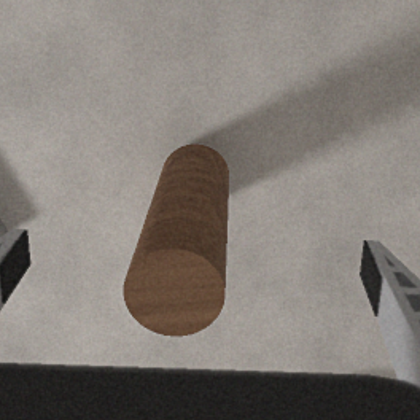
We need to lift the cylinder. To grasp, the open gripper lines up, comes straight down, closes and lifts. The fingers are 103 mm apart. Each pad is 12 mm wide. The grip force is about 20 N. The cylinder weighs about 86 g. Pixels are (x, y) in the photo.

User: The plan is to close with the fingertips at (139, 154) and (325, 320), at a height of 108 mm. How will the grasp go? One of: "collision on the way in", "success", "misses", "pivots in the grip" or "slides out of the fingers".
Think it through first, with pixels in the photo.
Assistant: Way in: clear.
Between the pads: nothing. They close 3 mm to the side of it.
Answer: misses
